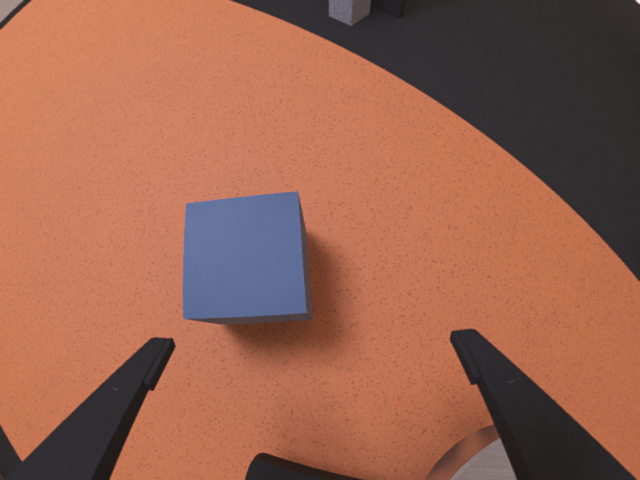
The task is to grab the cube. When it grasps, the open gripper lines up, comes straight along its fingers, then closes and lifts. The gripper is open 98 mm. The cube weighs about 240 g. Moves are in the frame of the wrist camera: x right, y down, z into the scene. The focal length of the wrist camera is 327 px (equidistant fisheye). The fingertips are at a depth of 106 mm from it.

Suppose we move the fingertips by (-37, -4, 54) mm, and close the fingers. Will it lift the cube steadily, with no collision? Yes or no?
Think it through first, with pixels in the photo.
Open fingertips: (155, 300) and (337, 299)
Their height above the table: 63 mm
Way in: clear.
The fingers overlap it by 4 mm from their tips.
Width at the pads: 64 mm
Once gripped, the pads press on it head-on.
Weight: about 240 g
Center of mass: (253, 267)
The pads can hold that.
Answer: Yes

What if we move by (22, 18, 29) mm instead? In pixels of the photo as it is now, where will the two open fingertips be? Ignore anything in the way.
(250, 364) and (466, 351)

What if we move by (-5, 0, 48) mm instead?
(205, 313) and (402, 308)

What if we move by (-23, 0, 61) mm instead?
(182, 306) and (362, 303)

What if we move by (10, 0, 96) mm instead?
(252, 297) and (406, 291)

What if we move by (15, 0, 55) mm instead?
(246, 313) and (436, 304)

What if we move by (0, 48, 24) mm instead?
(207, 421) and (419, 418)

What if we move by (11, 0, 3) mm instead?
(206, 341) and (474, 329)

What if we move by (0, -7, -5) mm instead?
(167, 327) and (457, 319)
